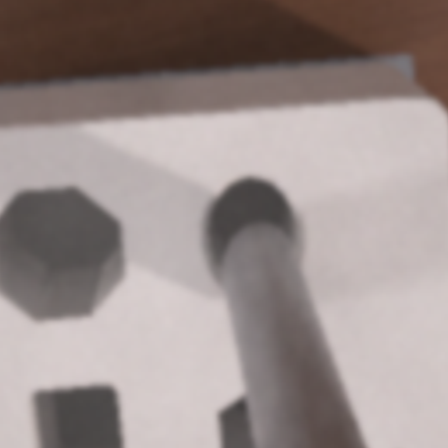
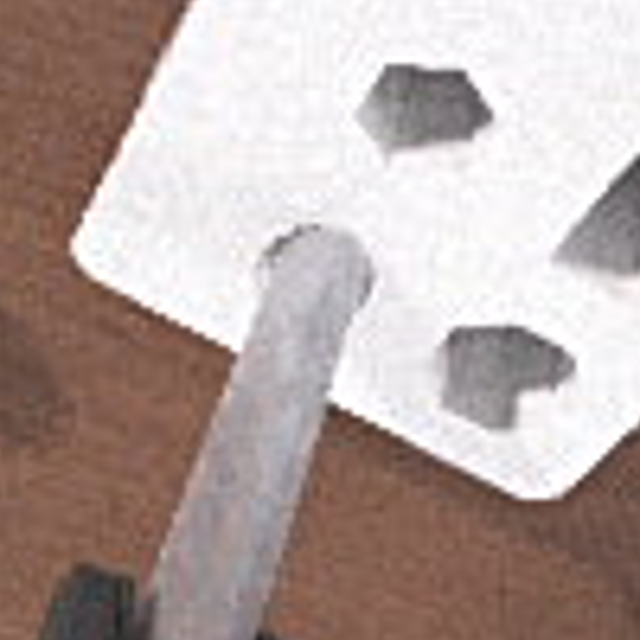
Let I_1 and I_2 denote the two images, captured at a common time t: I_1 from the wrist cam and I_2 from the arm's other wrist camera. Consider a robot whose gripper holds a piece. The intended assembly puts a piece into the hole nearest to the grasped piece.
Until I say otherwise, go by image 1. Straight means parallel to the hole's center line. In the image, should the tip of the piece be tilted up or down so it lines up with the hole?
down
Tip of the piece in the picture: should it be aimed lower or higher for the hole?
lower
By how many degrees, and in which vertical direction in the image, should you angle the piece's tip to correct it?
4° down
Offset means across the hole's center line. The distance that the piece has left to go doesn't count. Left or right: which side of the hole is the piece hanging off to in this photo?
right
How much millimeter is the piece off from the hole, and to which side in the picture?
0.8 mm to the right
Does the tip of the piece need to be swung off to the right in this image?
Yes.
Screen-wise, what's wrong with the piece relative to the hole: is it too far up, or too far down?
It's too far down on the screen.
